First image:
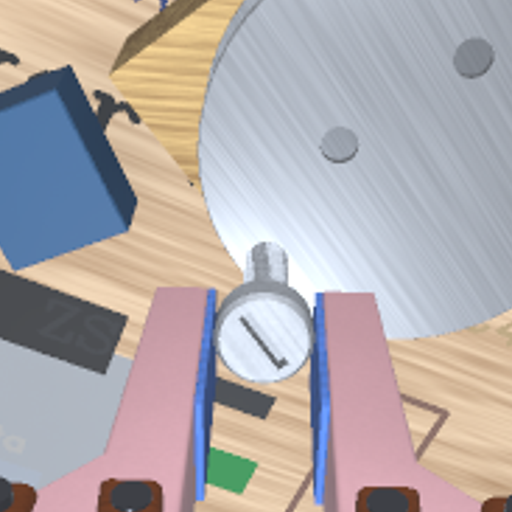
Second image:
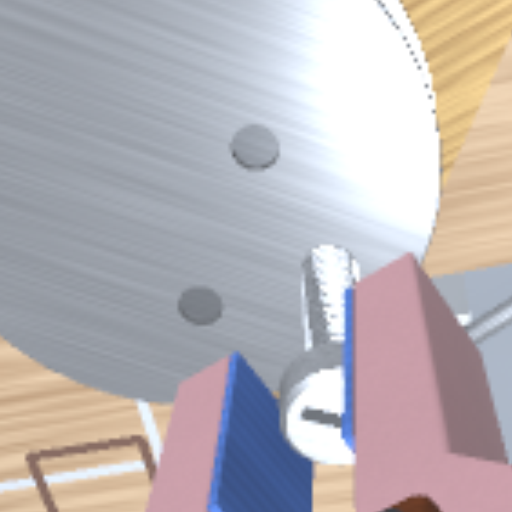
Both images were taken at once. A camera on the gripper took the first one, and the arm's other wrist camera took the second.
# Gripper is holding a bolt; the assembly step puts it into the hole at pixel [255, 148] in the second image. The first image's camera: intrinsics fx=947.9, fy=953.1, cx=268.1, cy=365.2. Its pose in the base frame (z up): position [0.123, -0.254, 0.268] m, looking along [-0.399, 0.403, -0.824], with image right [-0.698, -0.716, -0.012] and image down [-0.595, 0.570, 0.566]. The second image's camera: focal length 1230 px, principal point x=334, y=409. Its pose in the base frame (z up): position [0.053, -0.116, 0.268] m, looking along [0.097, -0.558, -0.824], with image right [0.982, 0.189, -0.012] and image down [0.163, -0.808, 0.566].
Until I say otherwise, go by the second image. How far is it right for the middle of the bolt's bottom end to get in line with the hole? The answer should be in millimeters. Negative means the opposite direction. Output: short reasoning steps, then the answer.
Tip at x=328, y=268, hole at x=255, y=148
Gap along the axis ≈ 60.6 mm
Pushed straight in, it lands at x=334, y=107
Its miss has a component of 74.4 px right
Scale that way ≈ 5.53 px/mm
Offset = 74.4 / 5.53 = 13.5 mm
=> -13.5
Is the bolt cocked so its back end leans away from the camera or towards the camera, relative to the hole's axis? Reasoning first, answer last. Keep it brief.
If it were straight, the bolt would be seen about 28° from end-on
It's seen about 34° from end-on
Its back end leans 34 - 28 = 6° away from the camera, so its tip points towards the camera
=> away
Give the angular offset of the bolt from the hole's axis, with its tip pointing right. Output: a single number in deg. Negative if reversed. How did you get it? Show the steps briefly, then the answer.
Tip at x=328, y=268
20 mm back along its center line: x=337, y=357
If it were straight, that would be at x=326, y=344
The difference has a component of 12.6 px right
At about 7.95 px/mm, that's 12.6 / 7.95 = 1.6 mm
Its back end leans asin(1.6 / 20) = 5° that way, so its tip points left
=> -5
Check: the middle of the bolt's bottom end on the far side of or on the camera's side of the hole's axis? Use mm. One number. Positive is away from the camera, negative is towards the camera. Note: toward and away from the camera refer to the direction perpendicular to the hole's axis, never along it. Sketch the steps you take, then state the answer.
The second image: tip at x=328, y=268, hole at x=255, y=148
The first image: tip at x=266, y=261, hole at x=339, y=145
Let g be the gap along the axis, d the offset away from the second image's camera, and s the offset to the right in the second image
s ≈ 13.4 mm
In the second image it looks 14.2 mm out along the axis: 0.39 g + 0.92 d - 0.07 s = 14.2
In the first image it looks 18.2 mm out along the axis: 0.37 g - 0.58 d - 0.72 s = 18.2
Solving: g = 60.7 mm, d = -9.3 mm
=> -9.3
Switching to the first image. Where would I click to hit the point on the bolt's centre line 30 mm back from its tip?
x=264, y=334
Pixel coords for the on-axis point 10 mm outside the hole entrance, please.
x=342, y=162
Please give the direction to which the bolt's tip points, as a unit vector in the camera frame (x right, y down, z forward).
[0.01, -0.46, 0.89]
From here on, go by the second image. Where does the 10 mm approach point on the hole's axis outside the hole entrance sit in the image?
x=251, y=170
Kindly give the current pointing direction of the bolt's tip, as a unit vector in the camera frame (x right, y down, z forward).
[-0.06, -0.65, 0.76]
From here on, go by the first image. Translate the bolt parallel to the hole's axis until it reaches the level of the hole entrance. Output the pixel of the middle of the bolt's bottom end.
x=270, y=137
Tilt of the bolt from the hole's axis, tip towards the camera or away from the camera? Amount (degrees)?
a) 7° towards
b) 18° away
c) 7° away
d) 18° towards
c
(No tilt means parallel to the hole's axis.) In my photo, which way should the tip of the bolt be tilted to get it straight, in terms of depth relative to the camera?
Toward the camera
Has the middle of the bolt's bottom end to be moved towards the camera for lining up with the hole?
no
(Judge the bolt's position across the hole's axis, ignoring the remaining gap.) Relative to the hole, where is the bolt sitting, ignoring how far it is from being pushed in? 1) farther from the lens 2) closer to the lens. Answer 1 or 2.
2
